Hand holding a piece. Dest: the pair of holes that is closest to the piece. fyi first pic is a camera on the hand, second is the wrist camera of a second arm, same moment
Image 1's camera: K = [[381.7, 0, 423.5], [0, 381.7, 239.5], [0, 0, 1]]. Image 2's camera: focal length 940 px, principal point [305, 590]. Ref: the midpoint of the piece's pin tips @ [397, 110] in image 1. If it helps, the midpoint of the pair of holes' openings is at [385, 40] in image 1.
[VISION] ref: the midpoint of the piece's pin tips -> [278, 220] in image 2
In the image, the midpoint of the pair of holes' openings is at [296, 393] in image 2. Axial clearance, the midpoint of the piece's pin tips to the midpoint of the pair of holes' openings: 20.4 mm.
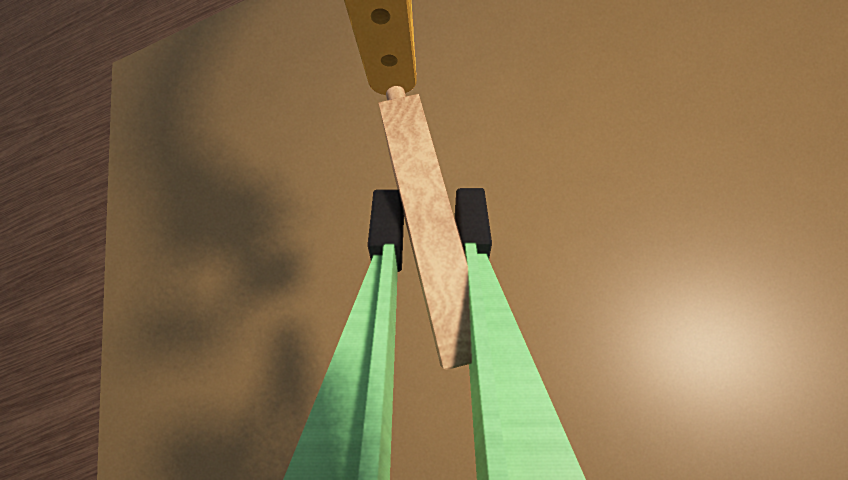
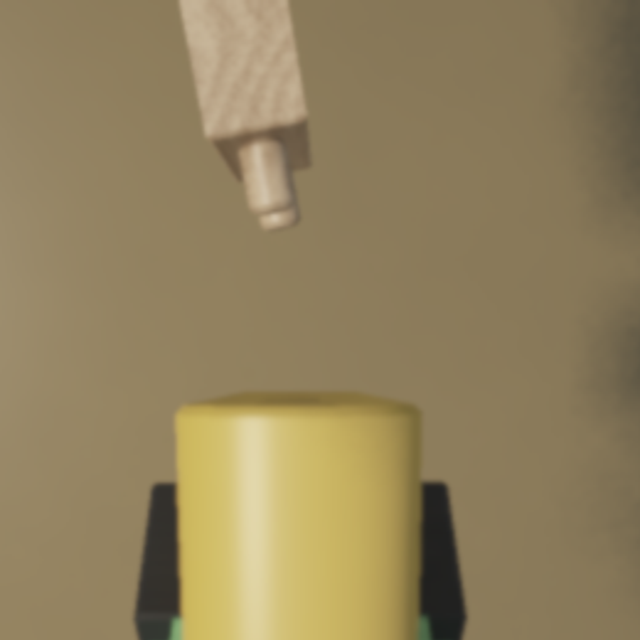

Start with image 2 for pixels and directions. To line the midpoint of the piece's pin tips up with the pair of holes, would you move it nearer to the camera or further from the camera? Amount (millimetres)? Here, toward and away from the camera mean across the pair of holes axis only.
5.6 mm nearer

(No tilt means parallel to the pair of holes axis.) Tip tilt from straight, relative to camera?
3° away from the camera.

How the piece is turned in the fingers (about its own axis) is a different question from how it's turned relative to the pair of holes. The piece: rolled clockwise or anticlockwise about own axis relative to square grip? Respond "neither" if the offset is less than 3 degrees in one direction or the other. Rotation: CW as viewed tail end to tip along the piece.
neither

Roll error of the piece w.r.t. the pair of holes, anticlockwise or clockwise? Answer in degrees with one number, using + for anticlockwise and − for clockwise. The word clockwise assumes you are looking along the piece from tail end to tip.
-2

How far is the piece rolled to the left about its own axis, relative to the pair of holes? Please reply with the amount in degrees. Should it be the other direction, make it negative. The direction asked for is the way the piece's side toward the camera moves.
2

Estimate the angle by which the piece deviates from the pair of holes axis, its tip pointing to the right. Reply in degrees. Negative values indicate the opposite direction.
10

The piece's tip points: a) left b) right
b
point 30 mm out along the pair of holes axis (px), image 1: [389, 130]
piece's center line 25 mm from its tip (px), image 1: [416, 184]
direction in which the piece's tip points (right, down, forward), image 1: [-0.24, -0.93, 0.29]
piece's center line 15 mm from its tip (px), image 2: [253, 84]
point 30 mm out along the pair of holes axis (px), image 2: [294, 121]
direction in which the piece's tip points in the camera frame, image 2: [0.18, 0.95, 0.26]
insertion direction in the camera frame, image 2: [0.00, 0.98, 0.22]
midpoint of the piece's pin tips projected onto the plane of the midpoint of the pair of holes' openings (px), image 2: [280, 393]
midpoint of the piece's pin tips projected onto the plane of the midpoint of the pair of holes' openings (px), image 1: [394, 52]
